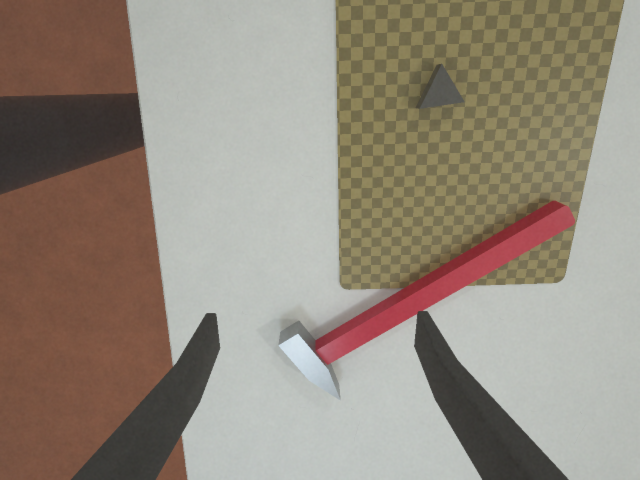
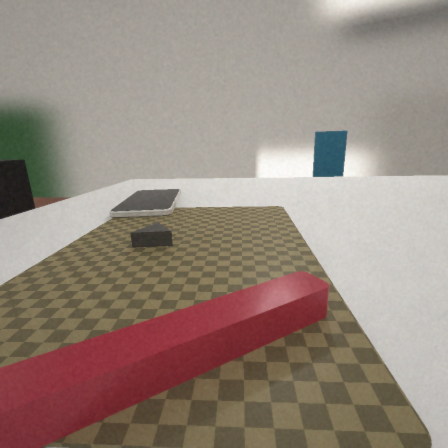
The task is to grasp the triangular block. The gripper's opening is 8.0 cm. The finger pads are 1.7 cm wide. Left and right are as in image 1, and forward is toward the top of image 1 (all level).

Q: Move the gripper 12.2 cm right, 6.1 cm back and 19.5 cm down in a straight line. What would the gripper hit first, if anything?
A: The hammer
